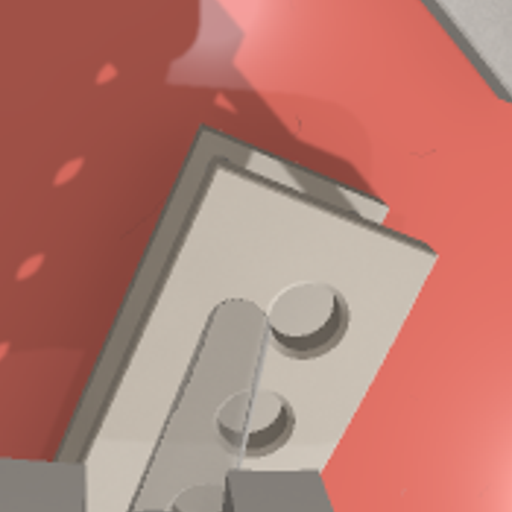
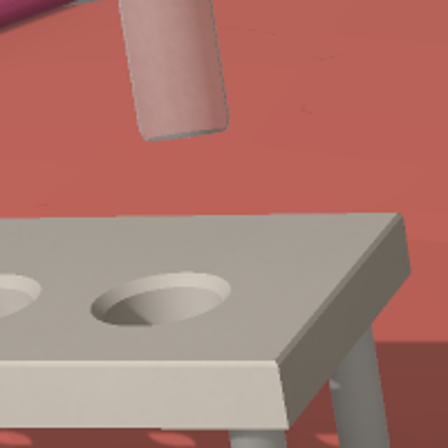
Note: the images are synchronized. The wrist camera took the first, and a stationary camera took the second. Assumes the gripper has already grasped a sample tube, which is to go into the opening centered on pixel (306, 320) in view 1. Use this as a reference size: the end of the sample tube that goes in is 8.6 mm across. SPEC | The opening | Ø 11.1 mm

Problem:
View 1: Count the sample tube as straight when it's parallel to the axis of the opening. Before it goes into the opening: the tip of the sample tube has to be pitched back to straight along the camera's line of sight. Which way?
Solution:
Toward the lens
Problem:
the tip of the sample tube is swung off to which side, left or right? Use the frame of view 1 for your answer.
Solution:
right
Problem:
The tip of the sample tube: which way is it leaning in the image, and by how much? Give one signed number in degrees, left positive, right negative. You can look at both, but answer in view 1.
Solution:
-12°
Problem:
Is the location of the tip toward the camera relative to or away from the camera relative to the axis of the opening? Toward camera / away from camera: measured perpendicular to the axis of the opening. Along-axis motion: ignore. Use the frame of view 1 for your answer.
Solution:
Toward
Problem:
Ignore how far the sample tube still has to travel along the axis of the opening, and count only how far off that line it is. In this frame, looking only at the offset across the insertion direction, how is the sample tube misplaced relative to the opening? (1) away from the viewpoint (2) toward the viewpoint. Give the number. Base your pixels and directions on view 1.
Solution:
2
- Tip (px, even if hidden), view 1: (239, 325)
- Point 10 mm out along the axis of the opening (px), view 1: (320, 349)
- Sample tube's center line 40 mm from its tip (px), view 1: (185, 495)
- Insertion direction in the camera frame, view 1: [-0.12, -0.17, 0.98]
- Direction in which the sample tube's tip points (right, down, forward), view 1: [0.11, -0.14, 0.98]
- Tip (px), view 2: (186, 134)
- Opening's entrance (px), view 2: (160, 298)
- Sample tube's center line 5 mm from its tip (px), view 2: (177, 80)
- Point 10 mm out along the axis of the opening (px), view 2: (141, 195)
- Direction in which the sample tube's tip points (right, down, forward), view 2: [0.12, 0.95, 0.29]
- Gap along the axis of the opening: 11.4 mm
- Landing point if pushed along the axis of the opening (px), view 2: (206, 249)
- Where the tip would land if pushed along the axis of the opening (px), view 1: (230, 293)
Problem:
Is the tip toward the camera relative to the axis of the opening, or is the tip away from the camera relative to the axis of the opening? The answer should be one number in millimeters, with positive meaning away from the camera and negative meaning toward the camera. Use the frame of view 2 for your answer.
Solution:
11.4
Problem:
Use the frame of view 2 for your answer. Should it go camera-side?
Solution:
Yes.
